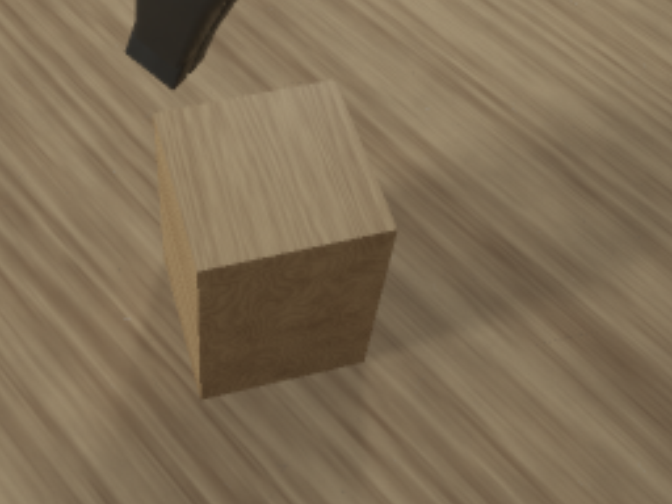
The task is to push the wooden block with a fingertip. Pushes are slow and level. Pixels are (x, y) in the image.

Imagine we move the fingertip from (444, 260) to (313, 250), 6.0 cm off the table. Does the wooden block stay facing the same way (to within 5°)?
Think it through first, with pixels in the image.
In the image, it goes mostly left.
The center of mass is at (265, 245). Projected to the push's height, it's at (266, 223).
The push's line passes below the center of mass.
Pushing left, below the center of mass, turns it clockwise.
Answer: No.
